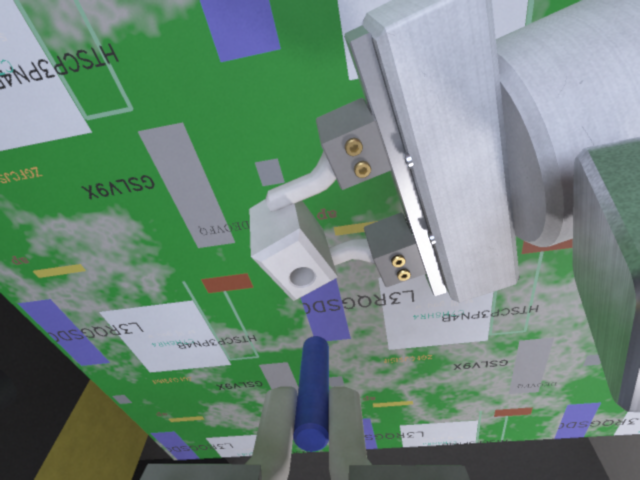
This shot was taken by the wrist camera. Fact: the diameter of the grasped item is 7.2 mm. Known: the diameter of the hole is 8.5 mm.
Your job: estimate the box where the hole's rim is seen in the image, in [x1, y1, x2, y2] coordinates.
[289, 267, 314, 286]

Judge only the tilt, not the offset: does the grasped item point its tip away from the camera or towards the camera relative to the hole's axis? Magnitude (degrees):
19 degrees away

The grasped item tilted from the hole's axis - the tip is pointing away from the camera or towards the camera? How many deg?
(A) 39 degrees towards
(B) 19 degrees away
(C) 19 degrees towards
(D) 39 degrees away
B

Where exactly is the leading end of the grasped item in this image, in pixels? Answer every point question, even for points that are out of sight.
(315, 345)

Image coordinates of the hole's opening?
(302, 277)

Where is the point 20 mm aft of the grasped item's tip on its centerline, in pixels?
(313, 397)

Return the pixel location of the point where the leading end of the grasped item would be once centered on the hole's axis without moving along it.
(315, 346)

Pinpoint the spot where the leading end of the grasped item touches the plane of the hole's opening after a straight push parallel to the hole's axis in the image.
(302, 277)

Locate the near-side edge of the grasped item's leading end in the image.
(314, 336)

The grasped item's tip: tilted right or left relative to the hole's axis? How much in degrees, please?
8 degrees right

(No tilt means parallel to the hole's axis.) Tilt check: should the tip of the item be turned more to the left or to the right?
left

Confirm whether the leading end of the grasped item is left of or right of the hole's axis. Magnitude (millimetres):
0.2 mm right

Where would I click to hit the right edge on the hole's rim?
(314, 275)

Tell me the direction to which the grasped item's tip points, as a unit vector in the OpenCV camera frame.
[0.02, -0.31, 0.95]

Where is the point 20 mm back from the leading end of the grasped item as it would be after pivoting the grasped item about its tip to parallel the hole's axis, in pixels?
(329, 414)
